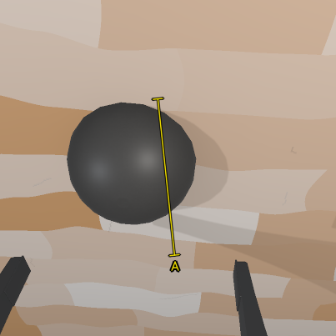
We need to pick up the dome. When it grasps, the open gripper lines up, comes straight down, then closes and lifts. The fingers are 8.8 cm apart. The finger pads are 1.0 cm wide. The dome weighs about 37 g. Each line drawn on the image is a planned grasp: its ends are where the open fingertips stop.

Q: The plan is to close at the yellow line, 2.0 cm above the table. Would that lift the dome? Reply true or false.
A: false
